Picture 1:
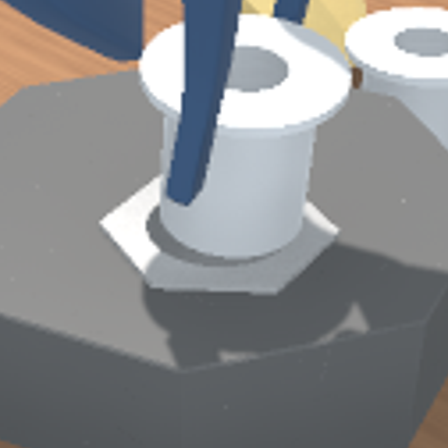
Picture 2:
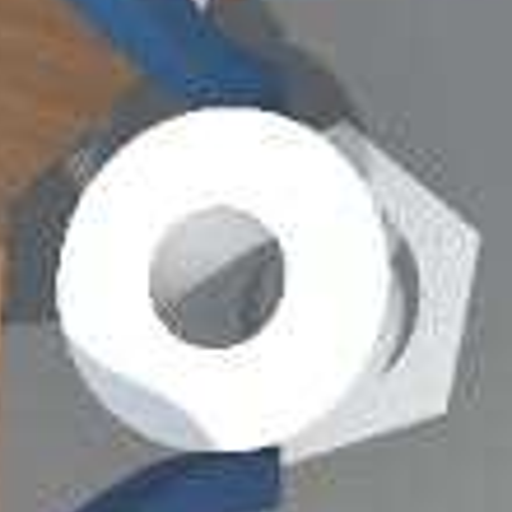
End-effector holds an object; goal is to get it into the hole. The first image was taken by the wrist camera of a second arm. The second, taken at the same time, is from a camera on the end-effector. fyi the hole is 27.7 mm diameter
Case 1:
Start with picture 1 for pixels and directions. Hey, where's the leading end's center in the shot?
(230, 212)

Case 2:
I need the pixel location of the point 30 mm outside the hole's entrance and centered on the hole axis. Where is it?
(224, 82)

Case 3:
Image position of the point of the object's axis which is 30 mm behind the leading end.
(244, 75)

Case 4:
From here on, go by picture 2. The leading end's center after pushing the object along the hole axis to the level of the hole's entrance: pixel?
(301, 311)

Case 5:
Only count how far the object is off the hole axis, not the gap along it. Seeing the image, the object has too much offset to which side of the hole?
The left

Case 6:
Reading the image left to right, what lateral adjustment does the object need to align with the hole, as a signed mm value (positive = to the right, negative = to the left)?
+2 mm

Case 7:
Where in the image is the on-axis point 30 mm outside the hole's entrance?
(258, 278)

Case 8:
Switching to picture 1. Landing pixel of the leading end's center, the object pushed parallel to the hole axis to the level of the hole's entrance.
(230, 222)

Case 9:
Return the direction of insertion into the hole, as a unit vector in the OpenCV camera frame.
[0.03, 0.77, 0.64]

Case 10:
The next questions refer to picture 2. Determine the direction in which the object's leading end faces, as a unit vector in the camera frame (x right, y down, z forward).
[0.32, 0.04, 0.95]

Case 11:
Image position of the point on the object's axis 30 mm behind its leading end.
(220, 279)

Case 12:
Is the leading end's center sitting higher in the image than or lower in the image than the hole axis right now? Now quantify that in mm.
lower, 2 mm

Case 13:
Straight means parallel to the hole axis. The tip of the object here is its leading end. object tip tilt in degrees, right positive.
4

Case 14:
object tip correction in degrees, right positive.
-4

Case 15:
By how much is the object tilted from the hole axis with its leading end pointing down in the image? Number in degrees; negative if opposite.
+4

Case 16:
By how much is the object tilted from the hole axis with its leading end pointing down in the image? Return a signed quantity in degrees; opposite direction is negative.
+4

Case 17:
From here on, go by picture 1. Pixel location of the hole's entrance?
(218, 226)

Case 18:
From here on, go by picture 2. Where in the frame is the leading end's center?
(297, 310)

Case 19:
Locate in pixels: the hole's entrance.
(313, 294)

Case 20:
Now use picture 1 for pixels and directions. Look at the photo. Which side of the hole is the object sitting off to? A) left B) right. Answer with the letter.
B

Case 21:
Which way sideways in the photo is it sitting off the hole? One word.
right
